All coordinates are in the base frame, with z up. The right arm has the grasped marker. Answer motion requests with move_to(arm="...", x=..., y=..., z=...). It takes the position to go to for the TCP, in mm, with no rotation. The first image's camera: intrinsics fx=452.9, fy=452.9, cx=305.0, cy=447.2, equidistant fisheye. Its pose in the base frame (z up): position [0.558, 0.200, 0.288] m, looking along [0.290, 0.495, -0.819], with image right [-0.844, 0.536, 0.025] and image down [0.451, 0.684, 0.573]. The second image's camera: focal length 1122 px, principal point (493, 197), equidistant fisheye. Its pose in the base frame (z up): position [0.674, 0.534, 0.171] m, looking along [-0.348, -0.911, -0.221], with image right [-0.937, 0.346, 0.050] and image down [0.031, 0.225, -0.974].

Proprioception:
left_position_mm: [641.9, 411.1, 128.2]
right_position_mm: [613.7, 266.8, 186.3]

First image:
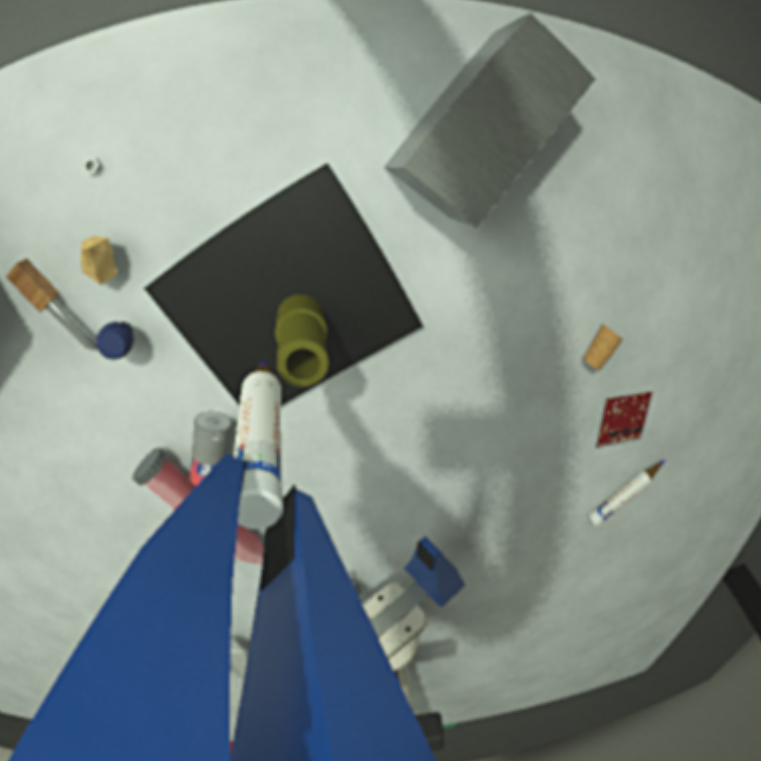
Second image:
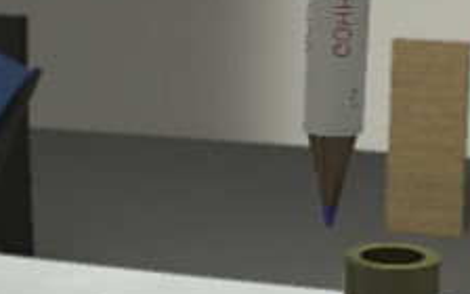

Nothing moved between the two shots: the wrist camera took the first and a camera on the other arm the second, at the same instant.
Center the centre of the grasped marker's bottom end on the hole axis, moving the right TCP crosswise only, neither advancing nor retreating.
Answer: move_to(arm="right", x=600.1, y=279.2, z=186.3)
